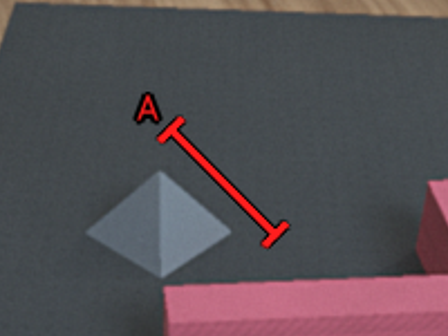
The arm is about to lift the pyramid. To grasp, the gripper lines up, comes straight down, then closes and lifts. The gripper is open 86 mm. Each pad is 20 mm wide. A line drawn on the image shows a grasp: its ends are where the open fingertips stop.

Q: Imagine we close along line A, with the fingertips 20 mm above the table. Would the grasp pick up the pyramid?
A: No
